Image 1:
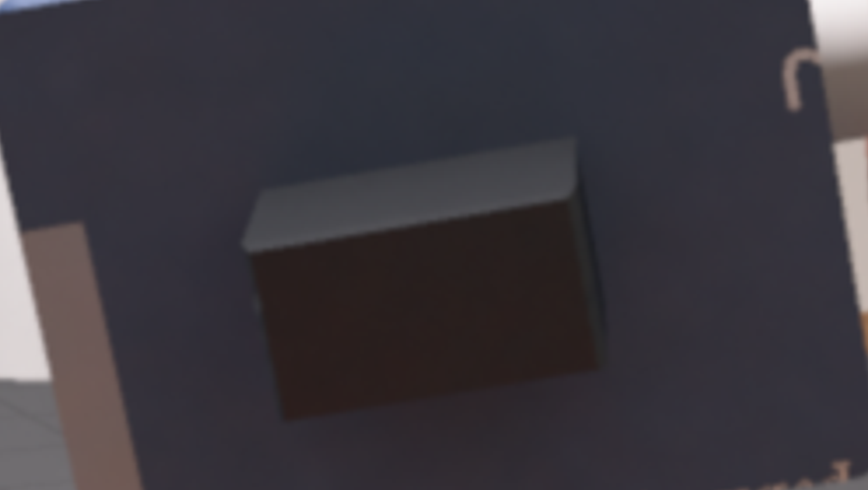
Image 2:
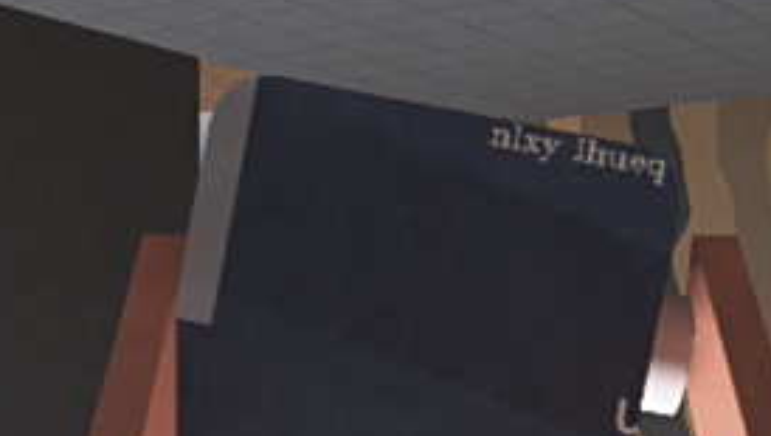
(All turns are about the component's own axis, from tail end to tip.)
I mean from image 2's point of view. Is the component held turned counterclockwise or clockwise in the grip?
clockwise
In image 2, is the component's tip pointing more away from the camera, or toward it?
away
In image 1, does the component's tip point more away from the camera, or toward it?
toward
